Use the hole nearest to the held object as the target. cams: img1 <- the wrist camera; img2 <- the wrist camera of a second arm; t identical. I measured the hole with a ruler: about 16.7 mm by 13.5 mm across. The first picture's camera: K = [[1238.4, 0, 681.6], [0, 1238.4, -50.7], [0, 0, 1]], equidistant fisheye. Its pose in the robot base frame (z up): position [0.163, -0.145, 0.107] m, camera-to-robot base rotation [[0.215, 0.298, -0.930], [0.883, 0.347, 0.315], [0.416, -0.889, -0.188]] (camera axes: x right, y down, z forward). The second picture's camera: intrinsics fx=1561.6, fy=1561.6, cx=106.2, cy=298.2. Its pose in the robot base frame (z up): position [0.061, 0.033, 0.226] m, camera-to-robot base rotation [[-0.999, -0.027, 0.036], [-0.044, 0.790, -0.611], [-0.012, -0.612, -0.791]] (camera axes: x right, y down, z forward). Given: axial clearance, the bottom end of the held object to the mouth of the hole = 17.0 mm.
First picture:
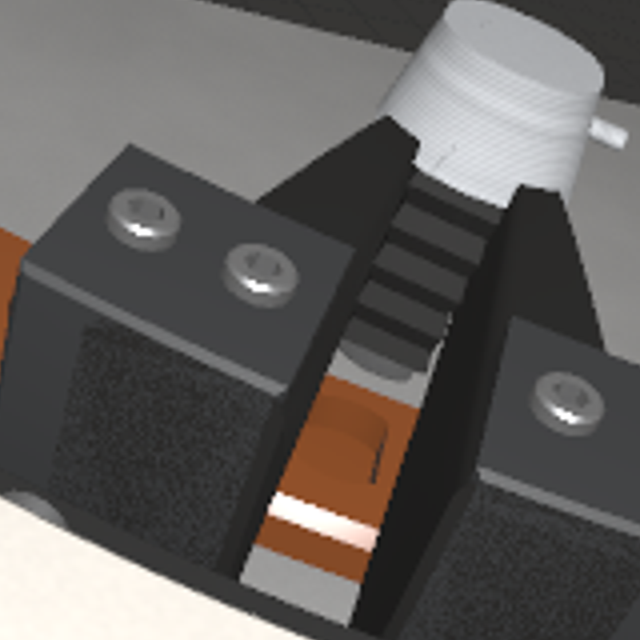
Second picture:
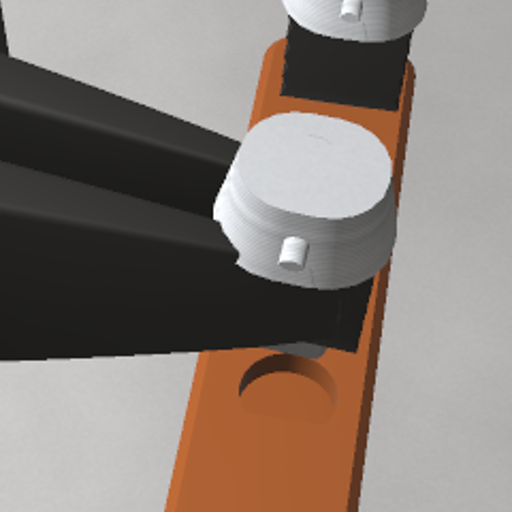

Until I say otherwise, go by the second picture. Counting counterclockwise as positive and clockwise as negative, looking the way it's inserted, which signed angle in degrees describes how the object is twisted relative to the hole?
-3°
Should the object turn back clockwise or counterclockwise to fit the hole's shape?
counterclockwise
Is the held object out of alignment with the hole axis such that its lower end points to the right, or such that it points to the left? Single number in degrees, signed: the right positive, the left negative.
-1
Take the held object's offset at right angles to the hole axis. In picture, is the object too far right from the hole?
No
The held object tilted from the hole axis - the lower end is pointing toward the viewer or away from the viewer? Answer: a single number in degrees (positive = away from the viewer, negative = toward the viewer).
2
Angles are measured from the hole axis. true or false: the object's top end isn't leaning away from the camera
true
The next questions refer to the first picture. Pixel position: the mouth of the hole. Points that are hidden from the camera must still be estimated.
x=343, y=438
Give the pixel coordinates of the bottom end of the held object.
x=383, y=344
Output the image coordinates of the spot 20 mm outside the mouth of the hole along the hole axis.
x=393, y=317
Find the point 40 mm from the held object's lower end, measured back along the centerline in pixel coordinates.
x=520, y=54
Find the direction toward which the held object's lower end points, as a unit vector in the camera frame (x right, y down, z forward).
[-0.45, 0.88, 0.16]
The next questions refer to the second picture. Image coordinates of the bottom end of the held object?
x=285, y=332
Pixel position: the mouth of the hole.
x=288, y=393
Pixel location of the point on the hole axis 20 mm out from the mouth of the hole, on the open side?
x=298, y=322
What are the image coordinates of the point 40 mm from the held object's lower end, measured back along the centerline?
x=313, y=170
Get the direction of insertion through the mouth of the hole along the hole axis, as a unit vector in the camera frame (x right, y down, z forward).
[0.01, 0.61, 0.79]
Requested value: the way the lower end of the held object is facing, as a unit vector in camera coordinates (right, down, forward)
[0.00, 0.58, 0.81]
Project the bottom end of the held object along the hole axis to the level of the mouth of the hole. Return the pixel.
x=277, y=391
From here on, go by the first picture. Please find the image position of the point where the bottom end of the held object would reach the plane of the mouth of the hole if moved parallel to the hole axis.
x=341, y=446
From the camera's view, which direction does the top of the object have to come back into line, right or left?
Left
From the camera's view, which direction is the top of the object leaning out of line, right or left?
Right
